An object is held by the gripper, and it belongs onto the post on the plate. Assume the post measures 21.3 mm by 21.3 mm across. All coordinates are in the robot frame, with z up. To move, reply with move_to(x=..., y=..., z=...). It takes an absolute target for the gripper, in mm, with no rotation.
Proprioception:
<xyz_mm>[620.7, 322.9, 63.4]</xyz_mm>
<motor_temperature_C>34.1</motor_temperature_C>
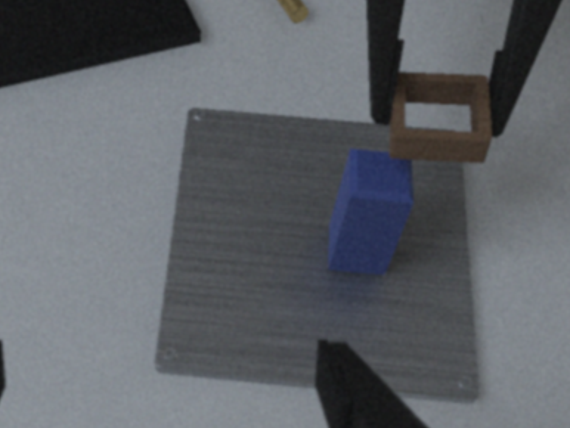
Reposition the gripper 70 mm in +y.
move_to(x=620.7, y=392.9, z=63.4)
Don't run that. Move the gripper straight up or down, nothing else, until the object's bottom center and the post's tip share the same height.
move_to(x=620.7, y=322.9, z=53.7)
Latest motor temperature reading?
34.1 C
